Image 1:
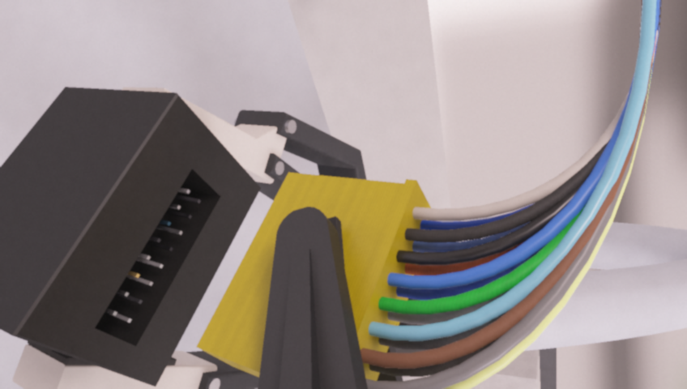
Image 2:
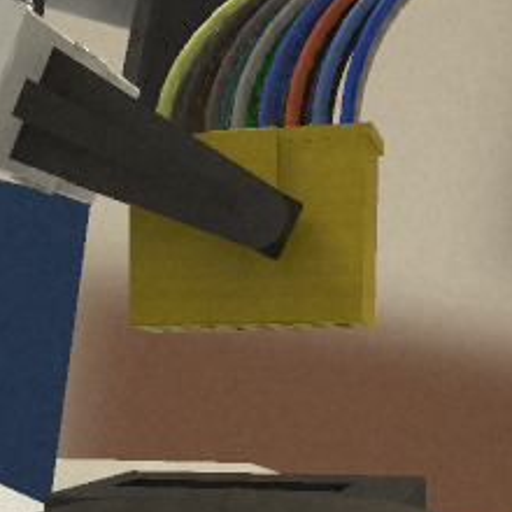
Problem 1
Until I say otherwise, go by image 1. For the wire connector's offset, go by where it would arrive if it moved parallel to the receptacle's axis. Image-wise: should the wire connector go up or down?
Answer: Down
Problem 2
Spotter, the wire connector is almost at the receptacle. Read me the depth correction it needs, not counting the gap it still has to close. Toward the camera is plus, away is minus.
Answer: +0.9 mm
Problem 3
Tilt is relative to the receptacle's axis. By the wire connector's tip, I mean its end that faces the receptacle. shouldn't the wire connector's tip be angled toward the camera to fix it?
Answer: yes
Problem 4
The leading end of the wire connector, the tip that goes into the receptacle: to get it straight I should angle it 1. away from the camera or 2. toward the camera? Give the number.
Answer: 2
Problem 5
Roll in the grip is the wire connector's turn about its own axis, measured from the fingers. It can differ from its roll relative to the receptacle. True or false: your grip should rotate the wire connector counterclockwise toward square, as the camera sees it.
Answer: True
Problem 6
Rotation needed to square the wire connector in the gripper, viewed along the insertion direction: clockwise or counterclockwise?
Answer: Counterclockwise
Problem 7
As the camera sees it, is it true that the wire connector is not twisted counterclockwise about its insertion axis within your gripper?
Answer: Yes
